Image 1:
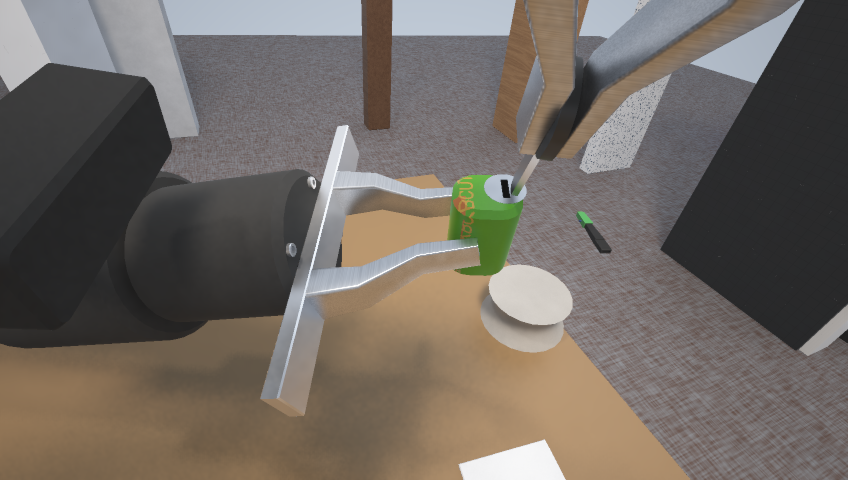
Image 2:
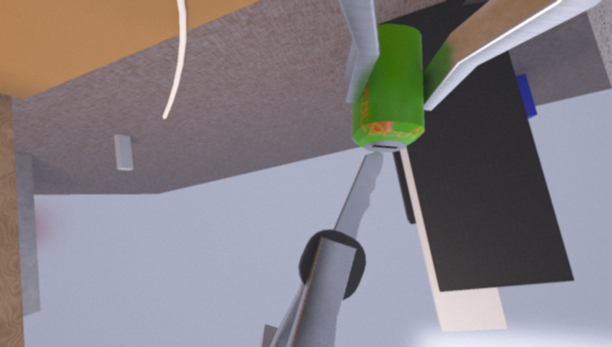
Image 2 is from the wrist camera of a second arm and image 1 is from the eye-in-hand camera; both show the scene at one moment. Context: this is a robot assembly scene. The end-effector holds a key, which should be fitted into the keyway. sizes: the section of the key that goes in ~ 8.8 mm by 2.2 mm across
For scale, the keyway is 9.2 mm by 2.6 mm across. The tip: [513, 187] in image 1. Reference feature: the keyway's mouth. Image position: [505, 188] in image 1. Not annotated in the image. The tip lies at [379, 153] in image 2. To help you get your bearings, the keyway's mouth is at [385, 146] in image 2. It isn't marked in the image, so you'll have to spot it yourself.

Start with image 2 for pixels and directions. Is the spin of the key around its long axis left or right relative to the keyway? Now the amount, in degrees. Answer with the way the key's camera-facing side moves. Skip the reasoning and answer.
Right, 9 deg

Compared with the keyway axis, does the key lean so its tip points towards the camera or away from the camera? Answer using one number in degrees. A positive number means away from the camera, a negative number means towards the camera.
8

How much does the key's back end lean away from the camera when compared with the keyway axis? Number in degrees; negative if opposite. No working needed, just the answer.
-8

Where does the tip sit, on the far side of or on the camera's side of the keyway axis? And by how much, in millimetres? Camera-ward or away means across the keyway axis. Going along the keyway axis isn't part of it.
Far side, 2 mm

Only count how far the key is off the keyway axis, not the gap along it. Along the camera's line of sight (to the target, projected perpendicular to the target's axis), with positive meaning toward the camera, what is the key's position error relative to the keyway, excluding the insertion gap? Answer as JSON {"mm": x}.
{"mm": -2}

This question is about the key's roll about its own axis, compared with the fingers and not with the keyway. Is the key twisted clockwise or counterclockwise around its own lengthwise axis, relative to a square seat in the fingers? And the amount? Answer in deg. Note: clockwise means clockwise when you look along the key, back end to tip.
Clockwise, 8 deg

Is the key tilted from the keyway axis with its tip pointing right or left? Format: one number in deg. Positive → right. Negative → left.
21

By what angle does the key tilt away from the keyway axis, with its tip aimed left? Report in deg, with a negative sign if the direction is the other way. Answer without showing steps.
-21

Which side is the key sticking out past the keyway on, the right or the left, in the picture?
left

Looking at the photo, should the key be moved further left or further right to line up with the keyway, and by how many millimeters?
Further right, 2 mm
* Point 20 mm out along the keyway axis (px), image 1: [517, 141]
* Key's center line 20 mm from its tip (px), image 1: [529, 158]
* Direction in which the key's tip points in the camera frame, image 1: [-0.01, 0.29, 0.96]
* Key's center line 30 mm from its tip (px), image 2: [348, 227]
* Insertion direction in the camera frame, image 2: [0.05, -0.98, 0.19]
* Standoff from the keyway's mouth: 2 mm
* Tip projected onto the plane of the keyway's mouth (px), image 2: [379, 148]
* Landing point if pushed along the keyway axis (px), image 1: [512, 191]

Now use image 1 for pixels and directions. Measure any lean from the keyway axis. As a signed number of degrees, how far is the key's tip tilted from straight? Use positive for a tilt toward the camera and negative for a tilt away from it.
-21°

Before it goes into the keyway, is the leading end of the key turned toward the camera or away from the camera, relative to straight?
away

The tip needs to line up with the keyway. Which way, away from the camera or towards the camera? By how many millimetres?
Away, 1 mm

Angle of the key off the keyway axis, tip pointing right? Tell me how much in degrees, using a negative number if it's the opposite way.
-6

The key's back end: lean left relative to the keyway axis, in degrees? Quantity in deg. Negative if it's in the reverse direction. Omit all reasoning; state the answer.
-6
